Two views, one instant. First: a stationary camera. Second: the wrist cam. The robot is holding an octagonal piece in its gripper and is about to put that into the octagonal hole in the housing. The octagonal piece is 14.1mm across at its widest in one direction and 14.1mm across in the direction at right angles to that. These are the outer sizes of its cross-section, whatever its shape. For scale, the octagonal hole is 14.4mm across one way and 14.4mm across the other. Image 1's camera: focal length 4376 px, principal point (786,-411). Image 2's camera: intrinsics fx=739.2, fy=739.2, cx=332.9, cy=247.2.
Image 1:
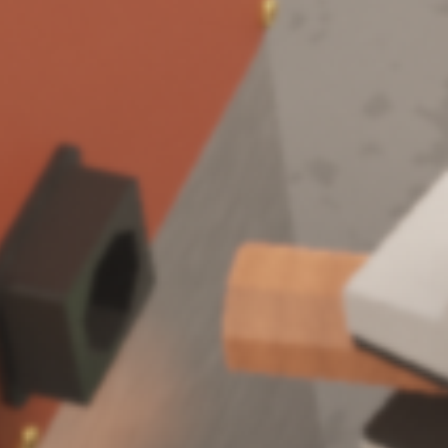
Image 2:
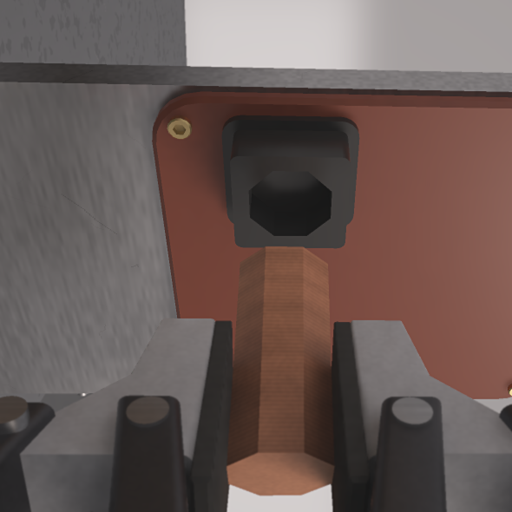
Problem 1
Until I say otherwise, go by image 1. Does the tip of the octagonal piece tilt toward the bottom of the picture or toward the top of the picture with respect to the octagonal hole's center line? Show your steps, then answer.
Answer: Tip at (240,306)
10 mm back along its center line: (325,315)
If it were straight, that would be at (321,325)
The difference has a component of 10.8 px toward the top of the picture
At about 8.8 px/mm, that's 10.8 / 8.8 = 1.2 mm
Its rear end leans asin(1.2 / 10) = 7° that way, so its tip points toward the bottom of the picture
Answer: Down
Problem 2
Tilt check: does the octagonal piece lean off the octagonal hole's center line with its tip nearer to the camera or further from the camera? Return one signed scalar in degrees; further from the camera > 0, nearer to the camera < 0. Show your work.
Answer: Tip at (240,306)
10 mm back along its center line: (325,315)
If it were straight, that would be at (321,325)
The difference has a component of 2.4 px further from the camera
At about 2.64 px/mm, that's 2.4 / 2.64 = 0.9 mm
Its rear end leans asin(0.9 / 10) = 5° that way, so its tip points nearer to the camera
Answer: -5
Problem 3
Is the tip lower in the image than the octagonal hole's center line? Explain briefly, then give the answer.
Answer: Tip at (240,306), octagonal hole at (111,292)
Gap along the axis ≈ 14.7 mm
Pushed straight in, it lands at (123,278)
Its miss has a component of 15.6 px toward the top of the picture
Scale that way ≈ 8.74 px/mm
Offset = 15.6 / 8.74 = 1.8 mm
Answer: No
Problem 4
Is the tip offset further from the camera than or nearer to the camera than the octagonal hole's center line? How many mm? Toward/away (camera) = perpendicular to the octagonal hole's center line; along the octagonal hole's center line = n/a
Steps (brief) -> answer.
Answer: Image 1: tip at (240,306), octagonal hole at (111,292)
Image 2: tip at (284,274), octagonal hole at (290,204)
Let g be the gap along the axis, d the offset away from image 1's camera, and s the offset downward in image 1
s ≈ -1.8 mm
In image 1 it looks 14.6 mm out along the axis: 0.94 g + 0.35 d = 14.6
In image 2 it looks -0.9 mm across the axis (right is positive): -0.79 d - 0.61 s = -0.9
Solving: g = 14.6 mm, d = 2.5 mm
Answer: Further, 2.5 mm
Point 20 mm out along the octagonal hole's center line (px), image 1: (272,330)
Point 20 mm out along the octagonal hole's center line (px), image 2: (289,284)
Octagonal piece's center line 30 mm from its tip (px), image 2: (281,446)
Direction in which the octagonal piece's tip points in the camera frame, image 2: [-0.03, -0.77, 0.64]
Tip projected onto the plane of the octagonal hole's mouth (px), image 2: (285,217)
